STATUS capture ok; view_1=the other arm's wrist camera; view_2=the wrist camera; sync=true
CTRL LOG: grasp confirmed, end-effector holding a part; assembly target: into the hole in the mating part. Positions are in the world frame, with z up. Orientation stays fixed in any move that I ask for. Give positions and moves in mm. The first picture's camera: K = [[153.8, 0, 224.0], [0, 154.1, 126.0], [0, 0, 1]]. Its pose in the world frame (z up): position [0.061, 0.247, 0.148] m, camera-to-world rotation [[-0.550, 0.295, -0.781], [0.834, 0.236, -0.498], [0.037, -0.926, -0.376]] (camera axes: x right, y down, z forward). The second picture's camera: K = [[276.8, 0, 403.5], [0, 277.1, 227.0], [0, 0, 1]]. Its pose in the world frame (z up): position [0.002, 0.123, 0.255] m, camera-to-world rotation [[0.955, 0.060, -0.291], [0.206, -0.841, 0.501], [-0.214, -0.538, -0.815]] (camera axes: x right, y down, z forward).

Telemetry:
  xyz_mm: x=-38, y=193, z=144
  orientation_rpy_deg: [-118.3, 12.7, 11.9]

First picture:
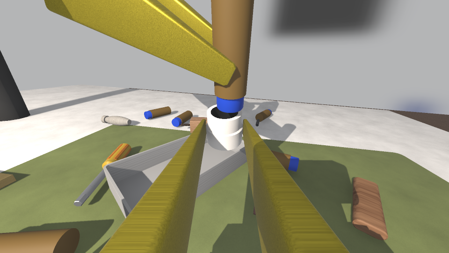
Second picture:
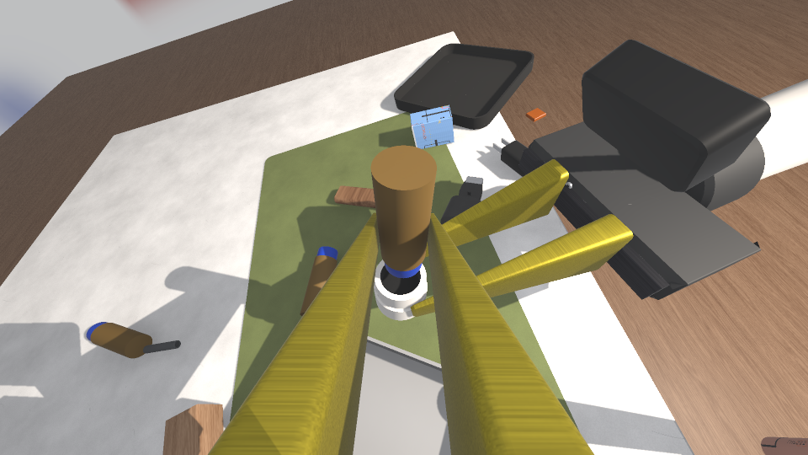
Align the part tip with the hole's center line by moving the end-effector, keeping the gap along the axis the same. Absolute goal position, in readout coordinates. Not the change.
x=-38, y=187, z=145
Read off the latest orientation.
[-118.3, 12.7, 11.9]
